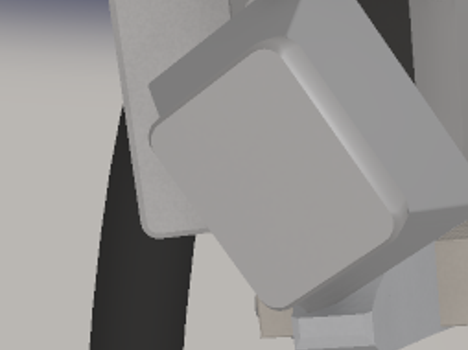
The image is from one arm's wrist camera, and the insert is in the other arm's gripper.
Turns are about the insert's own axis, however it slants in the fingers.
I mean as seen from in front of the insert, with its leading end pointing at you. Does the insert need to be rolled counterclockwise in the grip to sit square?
No
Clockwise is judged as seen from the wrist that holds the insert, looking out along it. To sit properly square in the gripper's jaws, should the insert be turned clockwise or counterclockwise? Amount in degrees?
Counterclockwise, 30°
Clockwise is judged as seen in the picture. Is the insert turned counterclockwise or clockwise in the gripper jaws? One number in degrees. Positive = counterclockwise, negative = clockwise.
+30
